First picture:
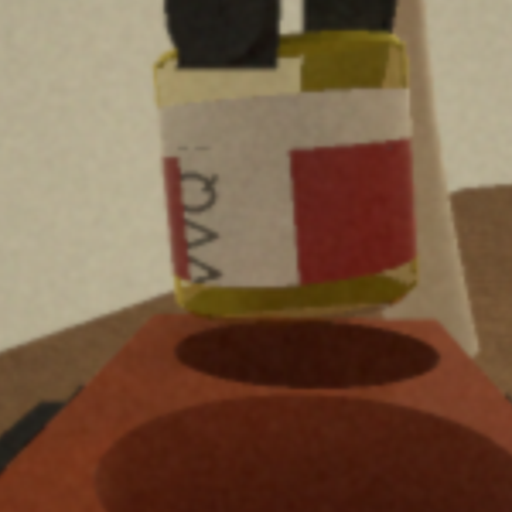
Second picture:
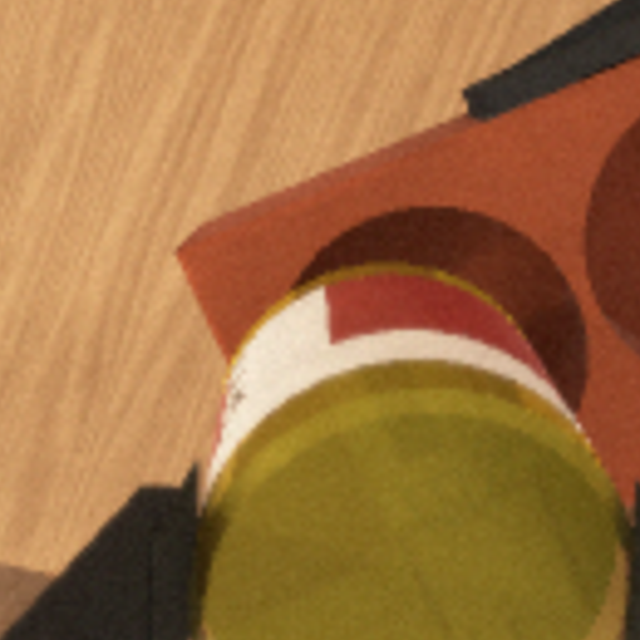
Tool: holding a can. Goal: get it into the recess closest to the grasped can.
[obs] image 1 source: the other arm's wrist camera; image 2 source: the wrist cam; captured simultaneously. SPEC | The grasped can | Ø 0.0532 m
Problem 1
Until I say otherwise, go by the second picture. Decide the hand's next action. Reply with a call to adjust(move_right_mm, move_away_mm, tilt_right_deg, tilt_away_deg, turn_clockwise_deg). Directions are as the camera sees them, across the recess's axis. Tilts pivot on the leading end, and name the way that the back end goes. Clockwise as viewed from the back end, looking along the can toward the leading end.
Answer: adjust(8.6, -5.4, -5, -4, 0)
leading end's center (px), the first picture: [297, 294]
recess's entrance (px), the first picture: [306, 348]
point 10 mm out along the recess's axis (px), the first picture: [307, 301]
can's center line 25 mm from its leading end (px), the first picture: [288, 181]
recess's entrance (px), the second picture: [431, 362]
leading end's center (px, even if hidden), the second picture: [383, 414]
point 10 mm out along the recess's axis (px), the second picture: [433, 381]
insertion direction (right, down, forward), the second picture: [-0.02, -0.19, 0.98]
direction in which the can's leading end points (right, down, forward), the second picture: [-0.11, -0.25, 0.96]
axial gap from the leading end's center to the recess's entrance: 9.7 mm
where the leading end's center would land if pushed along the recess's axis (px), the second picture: [383, 394]
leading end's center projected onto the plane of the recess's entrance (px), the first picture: [296, 337]

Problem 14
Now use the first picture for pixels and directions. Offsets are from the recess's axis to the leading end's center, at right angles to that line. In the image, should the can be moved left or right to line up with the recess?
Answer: Right

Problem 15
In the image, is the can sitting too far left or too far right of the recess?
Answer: Left

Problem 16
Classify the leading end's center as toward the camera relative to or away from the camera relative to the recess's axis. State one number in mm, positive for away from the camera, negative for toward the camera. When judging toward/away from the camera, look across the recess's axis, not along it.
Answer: 9.9
